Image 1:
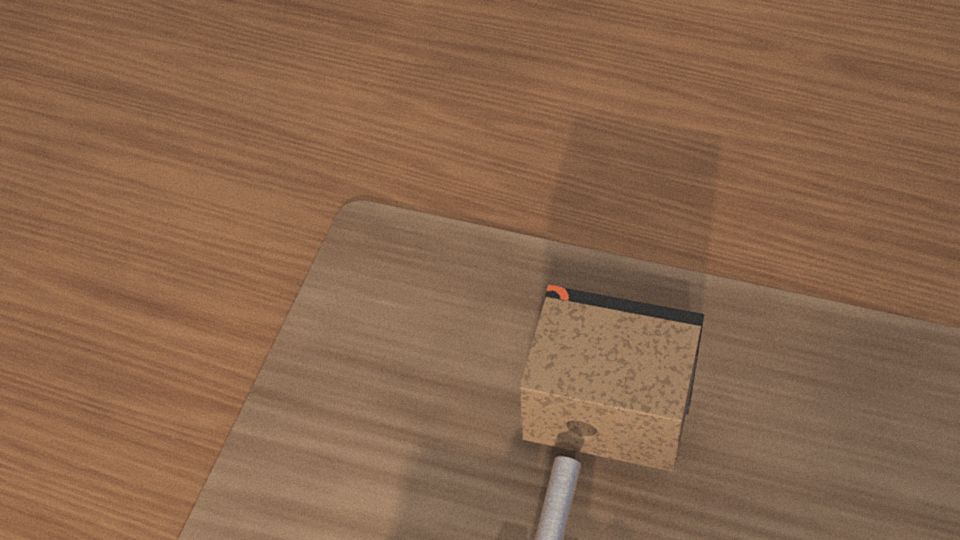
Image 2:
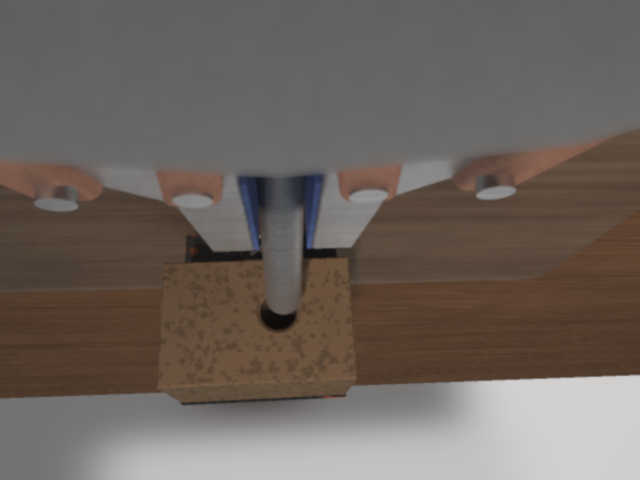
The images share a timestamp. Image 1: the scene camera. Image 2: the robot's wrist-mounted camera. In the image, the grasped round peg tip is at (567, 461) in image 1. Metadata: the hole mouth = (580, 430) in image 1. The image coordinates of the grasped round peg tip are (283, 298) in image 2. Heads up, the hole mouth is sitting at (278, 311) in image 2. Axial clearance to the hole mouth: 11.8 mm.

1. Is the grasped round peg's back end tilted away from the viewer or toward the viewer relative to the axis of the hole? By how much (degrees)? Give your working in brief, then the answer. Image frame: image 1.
Tip at (567, 461)
20 mm back along its center line: (553, 522)
If it were straight, that would be at (553, 519)
The difference has a component of 4.1 px away from the viewer
At about 1.38 px/mm, that's 4.1 / 1.38 = 3.0 mm
Its back end leans asin(3.0 / 20) = 9° that way, so its tip points toward the viewer
So: 9 degrees away

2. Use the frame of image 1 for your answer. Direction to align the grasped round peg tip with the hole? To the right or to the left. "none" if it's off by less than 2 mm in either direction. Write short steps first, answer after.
Tip at (567, 461), hole at (580, 430)
Gap along the axis ≈ 11.8 mm
Pushed straight in, it lands at (576, 429)
Its miss has a component of 4.7 px to the left
Scale that way ≈ 3.17 px/mm
Offset = 4.7 / 3.17 = 1.5 mm
So: none

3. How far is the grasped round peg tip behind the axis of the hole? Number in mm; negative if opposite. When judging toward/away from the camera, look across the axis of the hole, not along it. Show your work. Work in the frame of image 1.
Image 1: tip at (567, 461), hole at (580, 430)
Image 2: tip at (283, 298), hole at (278, 311)
Let g be the gap along the axis, d the offset away from image 1's camera, and s the offset to the right in image 1
s ≈ -1.5 mm
In image 1 it looks 10.5 mm out along the axis: 0.88 g + 0.48 d = 10.5
In image 2 it looks 3.0 mm out along the axis: 0.25 g + 0.96 d + 0.15 s = 3.0
Solving: g = 11.8 mm, d = 0.3 mm
So: 0.3
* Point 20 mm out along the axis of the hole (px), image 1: (566, 486)
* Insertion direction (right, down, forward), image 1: [0.26, -0.78, 0.56]
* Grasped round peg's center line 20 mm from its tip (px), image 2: (282, 260)
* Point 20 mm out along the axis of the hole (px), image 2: (276, 289)
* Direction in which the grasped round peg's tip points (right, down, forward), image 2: [-0.04, 0.50, 0.86]
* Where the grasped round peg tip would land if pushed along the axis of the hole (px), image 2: (284, 310)

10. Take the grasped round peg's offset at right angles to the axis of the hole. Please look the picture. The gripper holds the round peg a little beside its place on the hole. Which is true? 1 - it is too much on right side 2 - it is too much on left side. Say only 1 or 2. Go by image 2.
1
